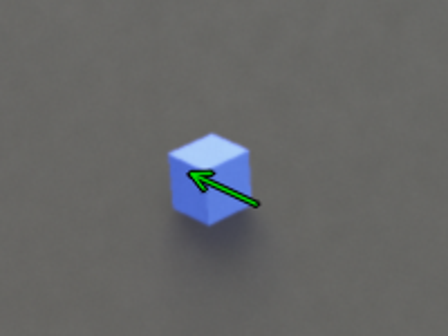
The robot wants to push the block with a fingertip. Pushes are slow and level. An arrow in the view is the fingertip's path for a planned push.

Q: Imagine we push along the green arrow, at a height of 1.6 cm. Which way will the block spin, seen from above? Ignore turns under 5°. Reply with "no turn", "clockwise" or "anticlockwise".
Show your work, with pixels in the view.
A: The push goes from (256, 204) to (191, 173).
In the view, it goes mostly left.
The center of mass is at (210, 179). Projected to the push's height, it's at (209, 170).
The push's line passes below the center of mass.
Pushing left, below the center of mass, turns it clockwise.
Answer: clockwise
